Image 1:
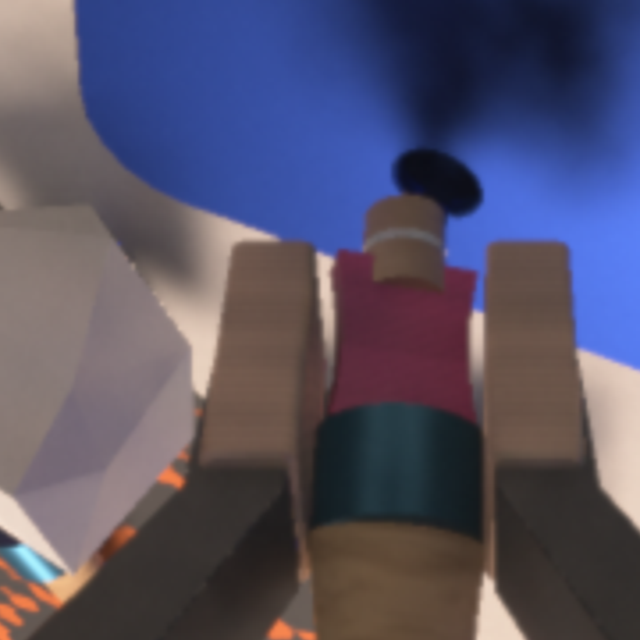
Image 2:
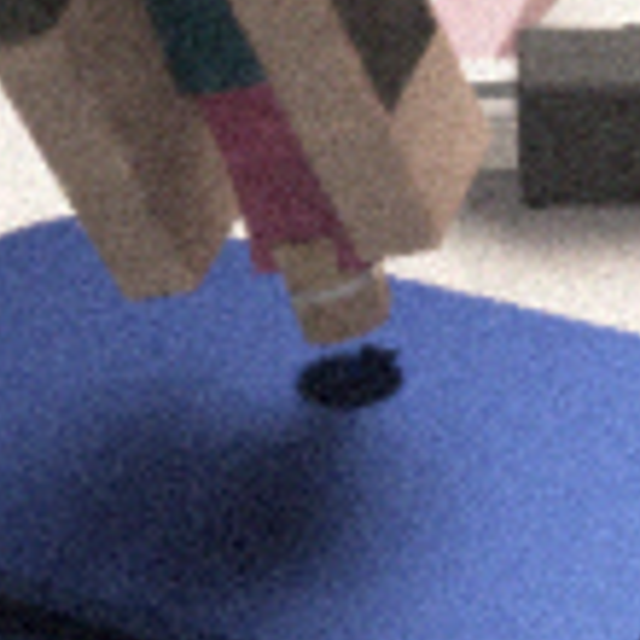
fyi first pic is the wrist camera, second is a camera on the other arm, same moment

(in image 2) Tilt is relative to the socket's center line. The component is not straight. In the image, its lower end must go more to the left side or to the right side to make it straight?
left

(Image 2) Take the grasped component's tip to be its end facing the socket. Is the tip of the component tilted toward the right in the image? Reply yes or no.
yes

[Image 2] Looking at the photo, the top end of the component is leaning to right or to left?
left

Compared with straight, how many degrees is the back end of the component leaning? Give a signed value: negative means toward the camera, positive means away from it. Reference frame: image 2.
+13.4°

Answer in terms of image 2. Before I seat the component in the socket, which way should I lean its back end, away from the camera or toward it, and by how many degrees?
Toward the camera, by 13.4 degrees.

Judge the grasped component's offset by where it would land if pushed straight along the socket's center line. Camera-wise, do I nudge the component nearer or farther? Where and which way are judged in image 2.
farther
